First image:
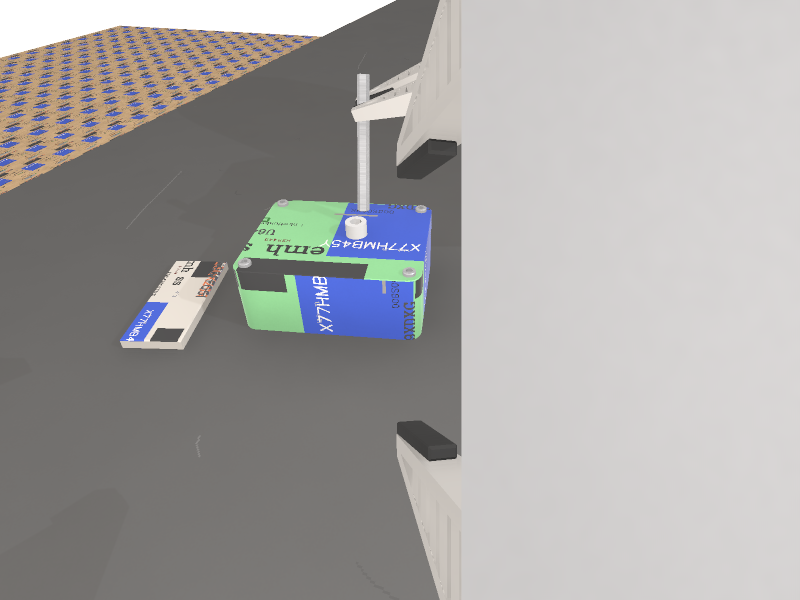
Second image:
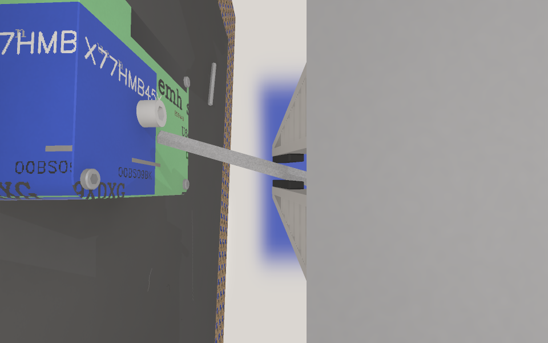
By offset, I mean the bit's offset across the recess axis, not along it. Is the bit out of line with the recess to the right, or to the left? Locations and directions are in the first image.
right
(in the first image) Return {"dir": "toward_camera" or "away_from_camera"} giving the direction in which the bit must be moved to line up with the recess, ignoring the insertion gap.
{"dir": "toward_camera"}
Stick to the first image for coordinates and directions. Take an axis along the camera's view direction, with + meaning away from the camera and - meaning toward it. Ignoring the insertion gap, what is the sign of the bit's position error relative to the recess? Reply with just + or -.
+
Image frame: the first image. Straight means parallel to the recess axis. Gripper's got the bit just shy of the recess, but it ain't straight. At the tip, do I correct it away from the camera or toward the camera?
Away
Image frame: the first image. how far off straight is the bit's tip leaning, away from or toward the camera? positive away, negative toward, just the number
-16°
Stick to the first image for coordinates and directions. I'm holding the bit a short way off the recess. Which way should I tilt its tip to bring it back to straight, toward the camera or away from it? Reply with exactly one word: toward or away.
away
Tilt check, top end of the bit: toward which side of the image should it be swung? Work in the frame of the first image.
Left
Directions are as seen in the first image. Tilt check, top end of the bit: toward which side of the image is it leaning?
Right
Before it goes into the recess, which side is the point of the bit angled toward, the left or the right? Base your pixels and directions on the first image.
It's angled toward the left.
